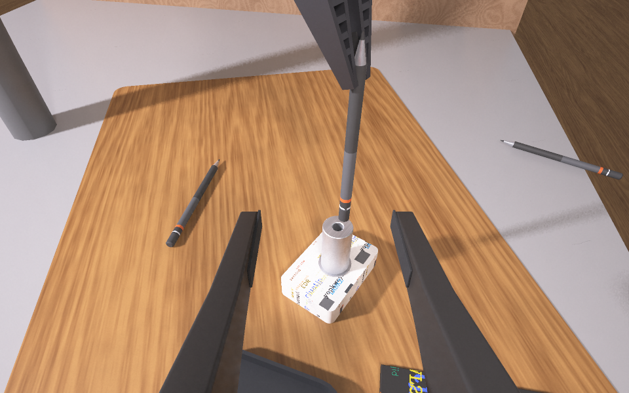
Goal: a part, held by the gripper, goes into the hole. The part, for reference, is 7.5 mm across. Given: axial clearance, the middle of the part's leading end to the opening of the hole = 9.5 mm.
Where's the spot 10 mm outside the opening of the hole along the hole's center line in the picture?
(338, 216)

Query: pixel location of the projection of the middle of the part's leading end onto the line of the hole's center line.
(338, 217)

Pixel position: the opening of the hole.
(337, 226)

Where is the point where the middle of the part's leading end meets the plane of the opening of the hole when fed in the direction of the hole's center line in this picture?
(342, 228)

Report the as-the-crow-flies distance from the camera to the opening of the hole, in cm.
26.8 cm

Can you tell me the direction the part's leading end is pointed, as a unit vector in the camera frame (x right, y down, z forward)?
[-0.01, 0.72, 0.70]

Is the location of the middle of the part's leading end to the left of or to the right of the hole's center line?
right

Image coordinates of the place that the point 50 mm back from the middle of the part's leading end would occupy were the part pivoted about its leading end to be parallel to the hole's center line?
(349, 162)
